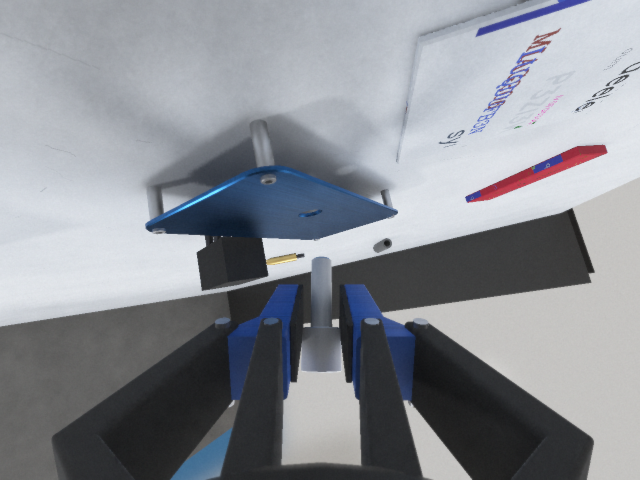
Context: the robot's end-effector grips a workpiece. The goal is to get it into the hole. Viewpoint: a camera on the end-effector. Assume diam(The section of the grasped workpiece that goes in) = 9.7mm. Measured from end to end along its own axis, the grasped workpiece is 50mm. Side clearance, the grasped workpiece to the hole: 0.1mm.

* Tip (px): (321, 258)
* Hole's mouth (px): (310, 213)
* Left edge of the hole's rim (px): (299, 215)
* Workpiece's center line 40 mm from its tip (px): (321, 346)
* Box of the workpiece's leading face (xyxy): [313, 256, 329, 261]
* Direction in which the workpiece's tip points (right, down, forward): [0.00, -0.94, 0.34]
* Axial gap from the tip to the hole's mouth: 1.95 cm
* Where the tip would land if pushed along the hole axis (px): (313, 220)
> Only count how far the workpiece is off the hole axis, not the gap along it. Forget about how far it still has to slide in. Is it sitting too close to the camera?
No
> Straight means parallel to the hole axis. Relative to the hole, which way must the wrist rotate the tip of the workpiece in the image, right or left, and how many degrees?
Left, 11 degrees
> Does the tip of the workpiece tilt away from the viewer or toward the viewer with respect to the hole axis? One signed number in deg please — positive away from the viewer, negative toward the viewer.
12
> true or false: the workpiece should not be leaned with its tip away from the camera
true
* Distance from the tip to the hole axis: 1.49 cm
